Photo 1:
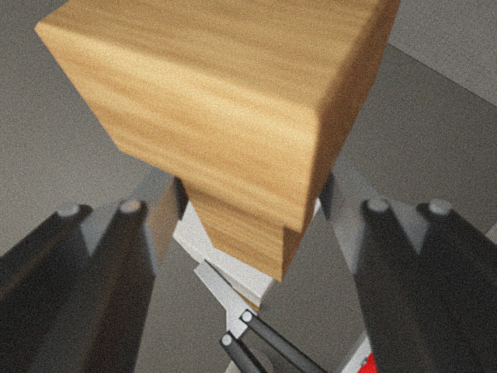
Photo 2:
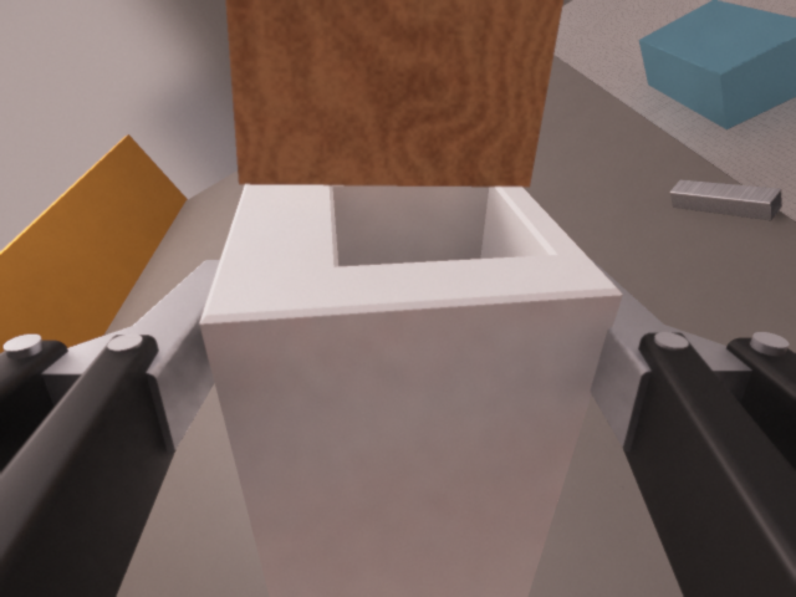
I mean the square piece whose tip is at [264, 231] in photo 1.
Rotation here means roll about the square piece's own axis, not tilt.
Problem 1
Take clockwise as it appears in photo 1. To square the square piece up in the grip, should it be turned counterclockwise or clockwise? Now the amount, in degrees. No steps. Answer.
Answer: Counterclockwise, 29°

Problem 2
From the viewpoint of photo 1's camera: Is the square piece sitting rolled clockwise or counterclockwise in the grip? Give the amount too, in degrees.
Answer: Clockwise, 29°

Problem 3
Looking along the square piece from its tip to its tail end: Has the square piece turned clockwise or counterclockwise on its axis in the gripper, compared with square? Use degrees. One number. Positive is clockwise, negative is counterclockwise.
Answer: -29

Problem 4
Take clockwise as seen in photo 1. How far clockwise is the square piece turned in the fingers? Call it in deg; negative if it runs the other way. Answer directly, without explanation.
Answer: +29
